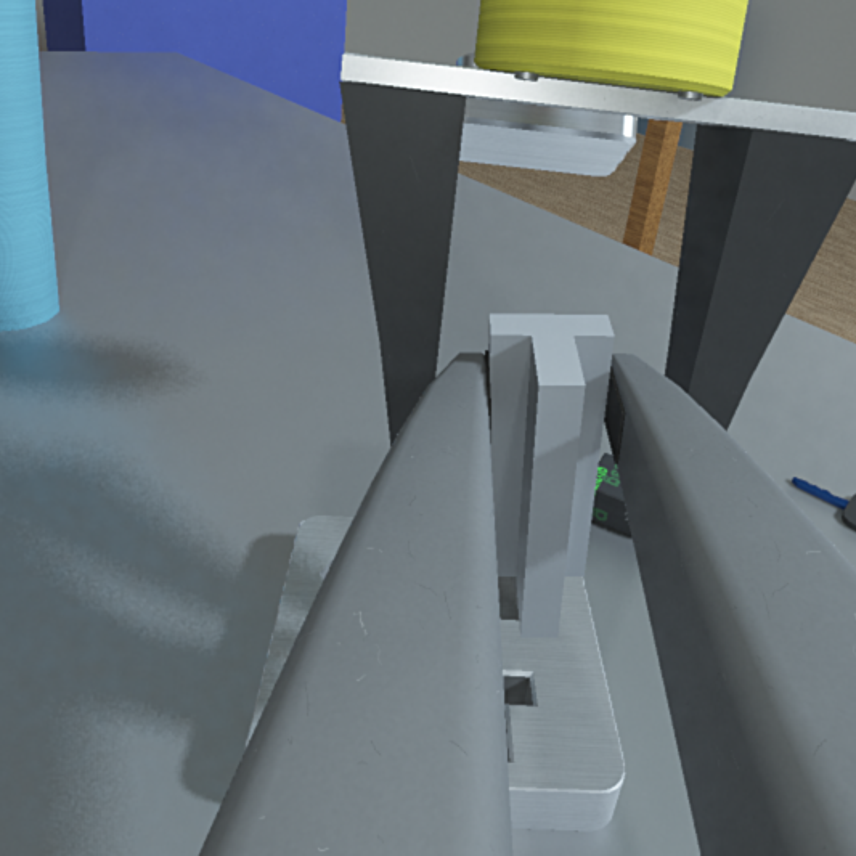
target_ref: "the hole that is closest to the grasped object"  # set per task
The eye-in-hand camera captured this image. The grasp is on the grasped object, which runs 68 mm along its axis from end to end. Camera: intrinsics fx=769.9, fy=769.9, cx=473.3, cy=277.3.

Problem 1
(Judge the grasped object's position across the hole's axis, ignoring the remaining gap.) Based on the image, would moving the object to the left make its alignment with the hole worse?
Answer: No

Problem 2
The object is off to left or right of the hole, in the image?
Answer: Right

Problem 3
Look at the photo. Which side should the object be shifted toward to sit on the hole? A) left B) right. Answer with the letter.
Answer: A

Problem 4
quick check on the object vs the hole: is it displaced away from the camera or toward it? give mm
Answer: toward the camera, 9 mm

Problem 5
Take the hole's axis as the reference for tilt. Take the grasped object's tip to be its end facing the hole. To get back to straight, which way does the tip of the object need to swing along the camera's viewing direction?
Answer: Toward the camera

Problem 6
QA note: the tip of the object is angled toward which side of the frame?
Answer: Right
